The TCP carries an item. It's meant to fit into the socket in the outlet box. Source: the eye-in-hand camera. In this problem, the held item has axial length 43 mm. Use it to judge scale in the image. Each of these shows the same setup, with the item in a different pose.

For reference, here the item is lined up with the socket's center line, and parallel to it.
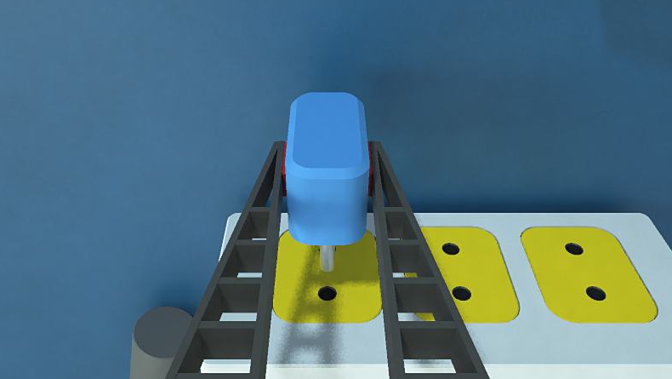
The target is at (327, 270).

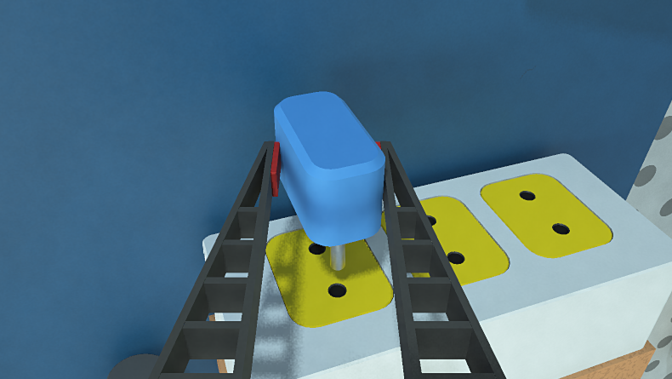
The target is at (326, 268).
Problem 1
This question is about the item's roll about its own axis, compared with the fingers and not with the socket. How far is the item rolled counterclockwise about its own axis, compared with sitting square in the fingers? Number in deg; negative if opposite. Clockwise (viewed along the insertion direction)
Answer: 20

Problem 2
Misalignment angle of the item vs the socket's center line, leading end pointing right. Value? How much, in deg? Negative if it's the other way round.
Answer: 0

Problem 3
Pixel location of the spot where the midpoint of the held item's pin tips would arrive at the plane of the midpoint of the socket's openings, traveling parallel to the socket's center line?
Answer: (326, 268)

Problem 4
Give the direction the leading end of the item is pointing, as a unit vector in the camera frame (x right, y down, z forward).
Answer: [0.00, 0.81, 0.58]

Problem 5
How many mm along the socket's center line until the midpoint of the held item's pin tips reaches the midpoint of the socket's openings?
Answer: 10.4 mm

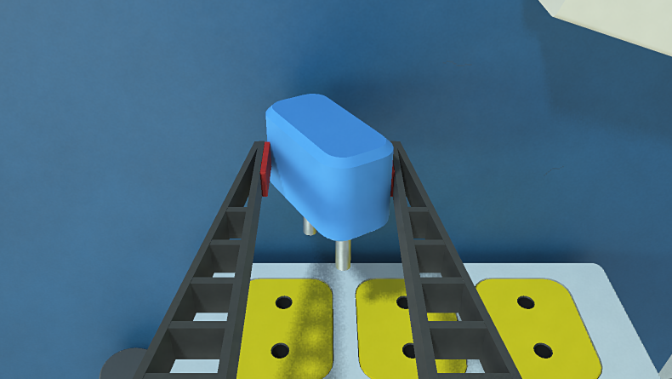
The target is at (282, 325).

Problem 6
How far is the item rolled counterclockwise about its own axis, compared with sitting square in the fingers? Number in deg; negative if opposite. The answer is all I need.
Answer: 31

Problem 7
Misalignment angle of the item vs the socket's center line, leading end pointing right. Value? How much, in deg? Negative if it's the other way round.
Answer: 0

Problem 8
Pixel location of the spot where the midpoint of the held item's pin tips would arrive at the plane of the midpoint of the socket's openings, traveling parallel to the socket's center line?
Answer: (326, 312)

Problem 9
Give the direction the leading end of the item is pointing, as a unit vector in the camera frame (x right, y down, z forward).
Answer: [0.00, 0.86, 0.51]

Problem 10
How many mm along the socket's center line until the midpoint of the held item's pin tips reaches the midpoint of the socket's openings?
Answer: 29.0 mm

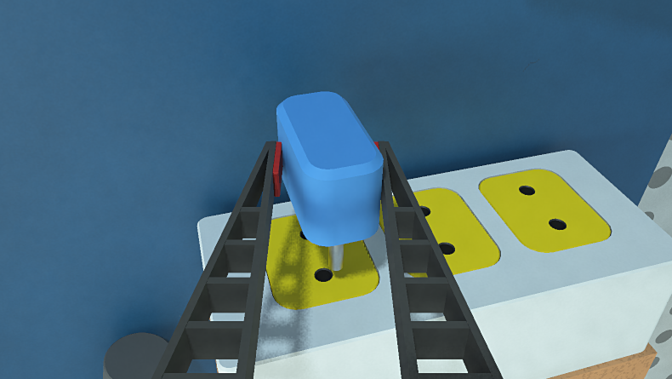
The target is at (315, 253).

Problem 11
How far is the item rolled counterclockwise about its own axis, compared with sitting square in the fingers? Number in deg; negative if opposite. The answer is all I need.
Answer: 17

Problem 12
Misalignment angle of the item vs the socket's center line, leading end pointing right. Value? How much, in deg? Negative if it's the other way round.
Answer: -1

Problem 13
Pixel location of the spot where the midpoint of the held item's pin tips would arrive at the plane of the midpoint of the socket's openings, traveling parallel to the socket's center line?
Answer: (326, 262)

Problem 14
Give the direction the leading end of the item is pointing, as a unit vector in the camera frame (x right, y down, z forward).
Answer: [0.00, 0.81, 0.58]

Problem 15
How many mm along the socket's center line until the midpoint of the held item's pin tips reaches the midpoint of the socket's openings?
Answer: 7.5 mm

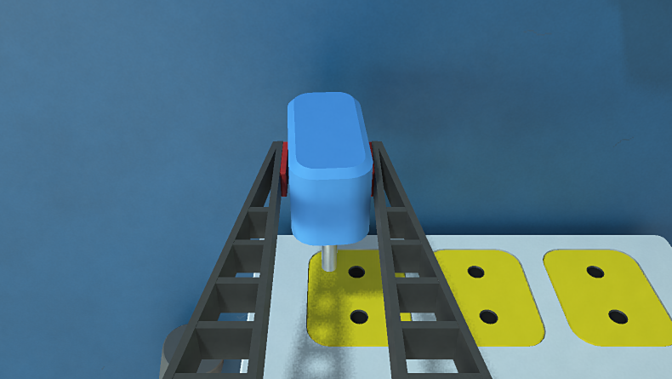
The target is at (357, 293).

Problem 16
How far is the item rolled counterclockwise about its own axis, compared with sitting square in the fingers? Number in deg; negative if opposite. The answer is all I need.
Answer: 4

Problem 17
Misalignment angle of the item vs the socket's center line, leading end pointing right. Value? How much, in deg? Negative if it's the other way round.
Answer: 0

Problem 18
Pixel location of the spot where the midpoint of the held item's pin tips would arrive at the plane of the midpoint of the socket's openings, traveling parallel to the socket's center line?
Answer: (327, 293)

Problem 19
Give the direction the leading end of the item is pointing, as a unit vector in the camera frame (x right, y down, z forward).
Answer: [0.00, 0.81, 0.58]

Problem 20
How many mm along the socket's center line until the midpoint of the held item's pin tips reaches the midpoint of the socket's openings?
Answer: 22.1 mm
